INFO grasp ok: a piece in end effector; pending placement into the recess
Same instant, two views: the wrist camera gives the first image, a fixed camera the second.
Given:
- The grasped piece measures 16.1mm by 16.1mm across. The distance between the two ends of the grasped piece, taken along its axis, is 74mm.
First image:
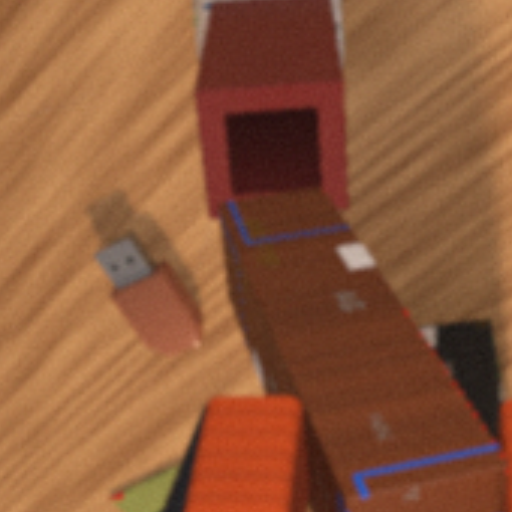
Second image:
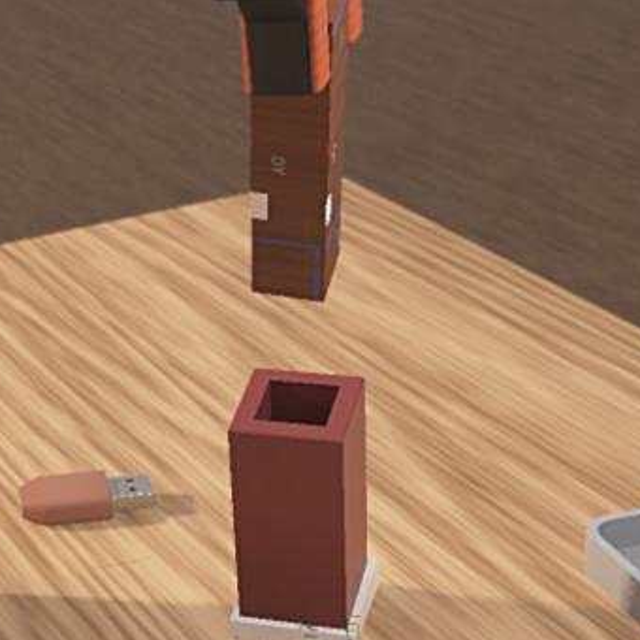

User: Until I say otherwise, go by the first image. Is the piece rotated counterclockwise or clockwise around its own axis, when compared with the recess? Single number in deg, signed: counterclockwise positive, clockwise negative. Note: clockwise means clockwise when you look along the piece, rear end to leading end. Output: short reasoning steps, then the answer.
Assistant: Across its leading end, its midline runs from (222, 251) to (324, 234)
Matched to the recess, that would run from (222, 251) to (324, 233)
So it's rolled about 1° clockwise
=> -1
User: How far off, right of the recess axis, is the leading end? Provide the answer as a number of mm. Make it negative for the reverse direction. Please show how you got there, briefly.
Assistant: Leading end at (274, 242), recess at (274, 151)
Gap along the axis ≈ 34.8 mm
Pushed straight in, it lands at (273, 148)
Its miss has a component of 0.2 px left
Scale that way ≈ 5.51 px/mm
Offset = 0.2 / 5.51 = 0.0 mm
=> 0.0
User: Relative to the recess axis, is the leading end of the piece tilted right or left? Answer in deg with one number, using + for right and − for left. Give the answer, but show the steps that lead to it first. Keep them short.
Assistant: Leading end at (274, 242)
50 mm back along its center line: (362, 416)
If it were straight, that would be at (278, 458)
The difference has a component of 85.0 px right
At about 8.67 px/mm, that's 85.0 / 8.67 = 9.8 mm
Its rear end leans asin(9.8 / 50) = 11° that way, so its leading end points left
=> -11
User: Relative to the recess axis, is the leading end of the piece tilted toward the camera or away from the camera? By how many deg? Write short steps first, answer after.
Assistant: Leading end at (274, 242)
50 mm back along its center line: (362, 416)
If it were straight, that would be at (278, 458)
The difference has a component of 33.0 px toward the camera
At about 6.62 px/mm, that's 33.0 / 6.62 = 5.0 mm
Its rear end leans asin(5.0 / 50) = 6° that way, so its leading end points away from the camera
=> away, 6°
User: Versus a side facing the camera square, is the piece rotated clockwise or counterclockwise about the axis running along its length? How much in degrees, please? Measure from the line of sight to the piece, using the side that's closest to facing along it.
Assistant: clockwise, 20°
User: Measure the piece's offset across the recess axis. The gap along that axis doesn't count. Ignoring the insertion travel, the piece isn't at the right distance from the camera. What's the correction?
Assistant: Move it farther from the camera.
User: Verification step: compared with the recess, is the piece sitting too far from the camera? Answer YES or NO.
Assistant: NO
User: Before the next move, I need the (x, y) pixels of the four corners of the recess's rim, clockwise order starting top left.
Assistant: (223, 113), (318, 106), (322, 189), (232, 196)
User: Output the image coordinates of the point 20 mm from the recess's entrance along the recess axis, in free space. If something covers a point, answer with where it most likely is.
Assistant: (274, 202)
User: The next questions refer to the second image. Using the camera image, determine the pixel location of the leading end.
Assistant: (295, 273)
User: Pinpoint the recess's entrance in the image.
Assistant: (297, 402)
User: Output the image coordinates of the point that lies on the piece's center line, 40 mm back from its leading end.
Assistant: (297, 131)
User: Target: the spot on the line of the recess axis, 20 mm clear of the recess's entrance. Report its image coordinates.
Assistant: (294, 329)
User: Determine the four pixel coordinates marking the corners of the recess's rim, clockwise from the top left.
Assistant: (269, 379), (340, 385), (325, 426), (253, 419)
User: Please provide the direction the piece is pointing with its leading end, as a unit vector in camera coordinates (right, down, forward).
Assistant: [0.11, 0.67, 0.74]
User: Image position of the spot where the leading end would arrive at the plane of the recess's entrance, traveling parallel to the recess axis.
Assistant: (300, 403)
